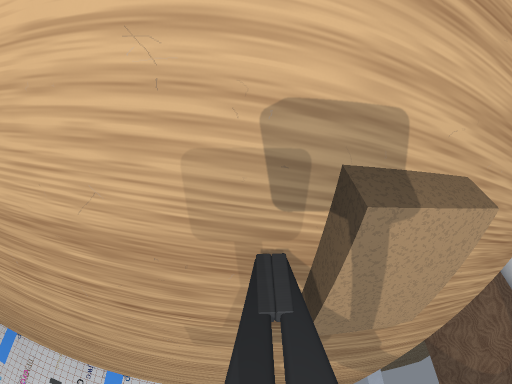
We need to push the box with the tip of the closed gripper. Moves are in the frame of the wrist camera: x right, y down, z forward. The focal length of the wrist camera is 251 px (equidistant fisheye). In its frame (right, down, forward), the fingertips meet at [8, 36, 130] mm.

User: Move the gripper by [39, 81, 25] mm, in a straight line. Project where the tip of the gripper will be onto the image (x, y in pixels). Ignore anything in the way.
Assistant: [320, 350]

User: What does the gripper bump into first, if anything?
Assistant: The box

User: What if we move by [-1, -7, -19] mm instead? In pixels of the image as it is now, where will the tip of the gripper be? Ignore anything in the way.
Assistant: [271, 255]

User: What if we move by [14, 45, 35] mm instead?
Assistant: [287, 305]

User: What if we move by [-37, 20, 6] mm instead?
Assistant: [205, 287]
